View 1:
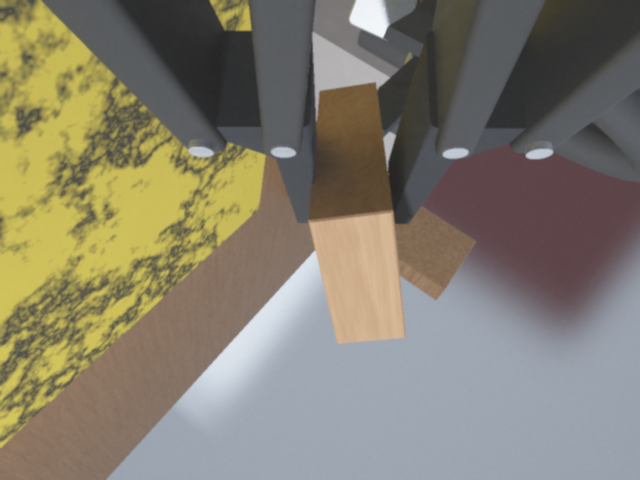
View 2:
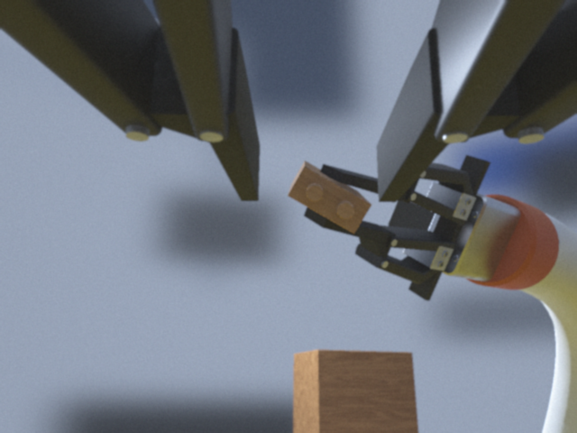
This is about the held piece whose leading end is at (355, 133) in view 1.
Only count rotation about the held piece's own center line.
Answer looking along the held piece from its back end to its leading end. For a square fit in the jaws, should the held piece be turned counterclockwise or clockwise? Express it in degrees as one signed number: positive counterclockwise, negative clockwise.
-9.7
